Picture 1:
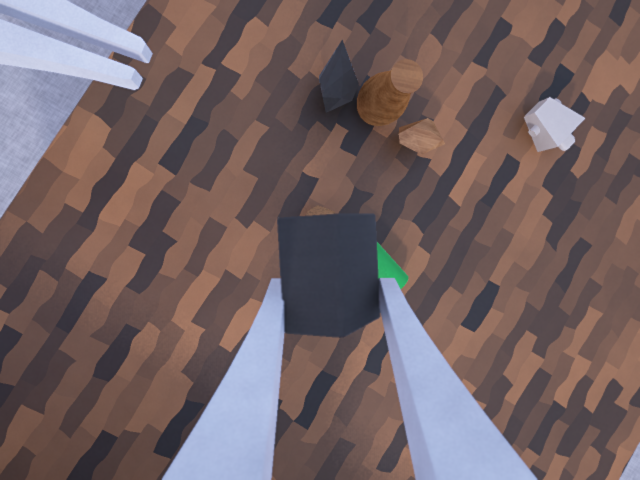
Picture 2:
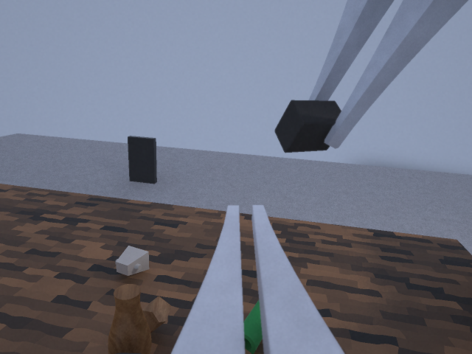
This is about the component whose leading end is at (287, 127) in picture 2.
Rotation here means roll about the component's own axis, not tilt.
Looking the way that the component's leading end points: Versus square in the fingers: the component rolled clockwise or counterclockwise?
Counterclockwise
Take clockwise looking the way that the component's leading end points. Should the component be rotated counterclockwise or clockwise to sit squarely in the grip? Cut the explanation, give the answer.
Clockwise
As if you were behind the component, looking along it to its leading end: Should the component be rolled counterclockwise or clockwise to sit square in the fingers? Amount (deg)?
Clockwise, 30 deg
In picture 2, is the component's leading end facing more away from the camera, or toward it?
Toward
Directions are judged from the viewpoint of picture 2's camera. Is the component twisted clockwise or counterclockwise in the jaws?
Clockwise
